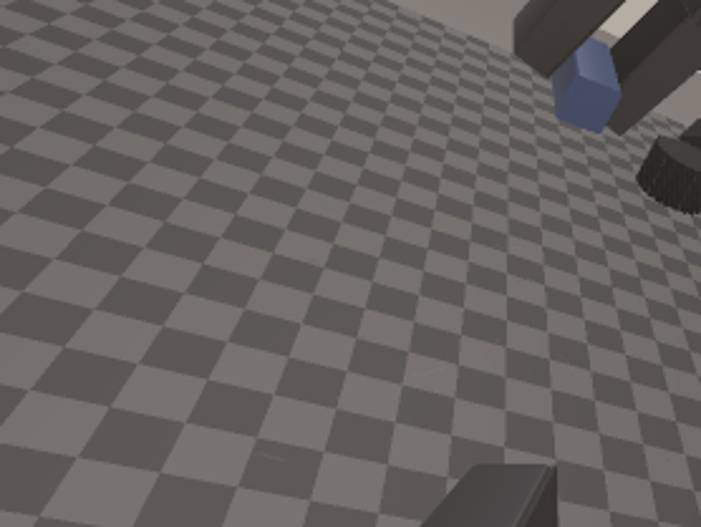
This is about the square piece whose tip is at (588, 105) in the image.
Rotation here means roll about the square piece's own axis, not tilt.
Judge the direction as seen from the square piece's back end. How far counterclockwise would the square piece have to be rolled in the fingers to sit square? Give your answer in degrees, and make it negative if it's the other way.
17

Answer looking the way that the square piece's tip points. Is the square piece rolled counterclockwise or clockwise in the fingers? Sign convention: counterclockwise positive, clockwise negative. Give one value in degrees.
-17

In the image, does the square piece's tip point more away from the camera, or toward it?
toward

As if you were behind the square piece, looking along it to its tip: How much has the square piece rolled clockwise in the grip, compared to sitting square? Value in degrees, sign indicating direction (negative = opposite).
17

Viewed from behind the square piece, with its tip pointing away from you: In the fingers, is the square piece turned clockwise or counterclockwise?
clockwise
